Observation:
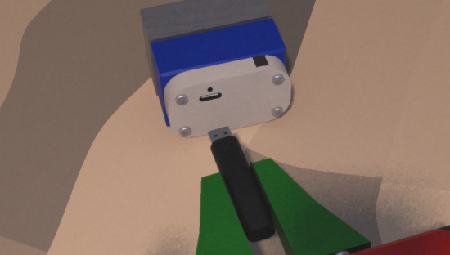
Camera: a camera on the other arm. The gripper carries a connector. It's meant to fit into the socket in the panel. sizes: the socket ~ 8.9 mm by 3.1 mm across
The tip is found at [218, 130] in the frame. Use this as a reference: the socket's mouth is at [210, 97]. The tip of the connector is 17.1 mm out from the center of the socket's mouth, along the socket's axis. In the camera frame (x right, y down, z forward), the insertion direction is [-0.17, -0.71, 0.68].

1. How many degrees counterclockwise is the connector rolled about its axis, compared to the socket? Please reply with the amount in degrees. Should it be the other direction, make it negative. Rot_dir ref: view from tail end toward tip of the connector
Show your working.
Across its tip, its midline runs from [207, 133] to [228, 127]
Matched to the socket, that would run from [207, 132] to [229, 127]
So it's rolled about 2° counterclockwise
Answer: 2
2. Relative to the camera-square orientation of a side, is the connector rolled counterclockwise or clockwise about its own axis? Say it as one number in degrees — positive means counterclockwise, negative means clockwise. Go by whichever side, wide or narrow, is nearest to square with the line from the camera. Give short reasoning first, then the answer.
Across its tip, its midline runs from [207, 133] to [228, 127]
Square to the camera, that would run from [207, 134] to [228, 125]
So it's rolled about 10° clockwise
Answer: -10
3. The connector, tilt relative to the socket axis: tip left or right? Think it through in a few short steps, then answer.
Tip at [218, 130]
30 mm back along its center line: [244, 192]
If it were straight, that would be at [239, 194]
The difference has a component of 4.8 px right
At about 2.96 px/mm, that's 4.8 / 2.96 = 1.6 mm
Its tail end leans asin(1.6 / 30) = 3° that way, so its tip points left
Answer: left
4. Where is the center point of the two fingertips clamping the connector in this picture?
[236, 172]
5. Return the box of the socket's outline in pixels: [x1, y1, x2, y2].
[199, 92, 221, 101]
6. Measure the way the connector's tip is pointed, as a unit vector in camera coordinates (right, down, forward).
[-0.22, -0.70, 0.68]
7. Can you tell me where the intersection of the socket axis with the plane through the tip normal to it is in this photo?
[221, 129]
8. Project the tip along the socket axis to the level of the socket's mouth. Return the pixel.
[207, 97]
